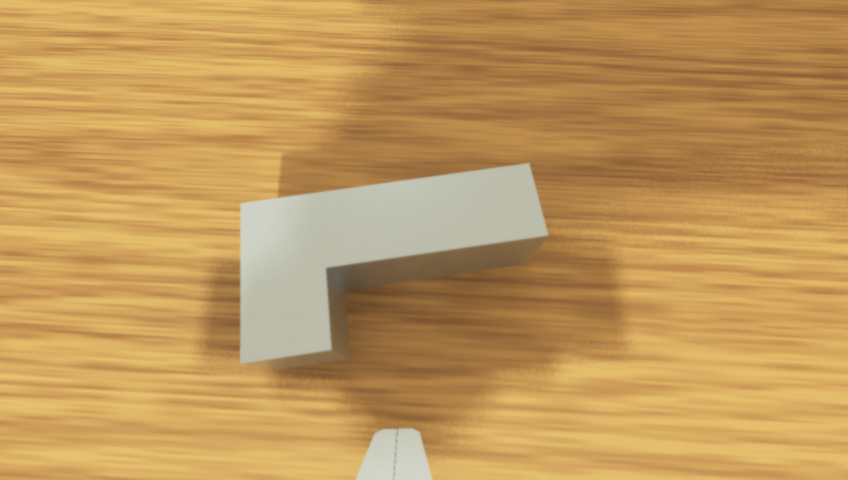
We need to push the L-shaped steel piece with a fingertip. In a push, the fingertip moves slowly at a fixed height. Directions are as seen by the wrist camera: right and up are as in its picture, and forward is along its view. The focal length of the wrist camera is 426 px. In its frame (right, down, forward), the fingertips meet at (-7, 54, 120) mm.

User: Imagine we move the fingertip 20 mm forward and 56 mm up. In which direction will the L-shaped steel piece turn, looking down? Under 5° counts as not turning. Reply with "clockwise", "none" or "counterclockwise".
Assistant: counterclockwise

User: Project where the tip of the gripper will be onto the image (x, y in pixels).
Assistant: (401, 236)

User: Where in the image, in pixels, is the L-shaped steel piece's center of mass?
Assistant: (376, 252)

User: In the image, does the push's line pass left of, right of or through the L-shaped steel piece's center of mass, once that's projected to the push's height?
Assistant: Right of it

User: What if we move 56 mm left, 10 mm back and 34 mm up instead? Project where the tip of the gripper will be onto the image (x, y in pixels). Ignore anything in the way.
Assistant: (177, 319)

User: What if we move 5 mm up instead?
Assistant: (397, 414)

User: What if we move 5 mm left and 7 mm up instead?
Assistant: (381, 406)

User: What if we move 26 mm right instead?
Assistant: (490, 433)

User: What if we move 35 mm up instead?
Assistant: (397, 308)
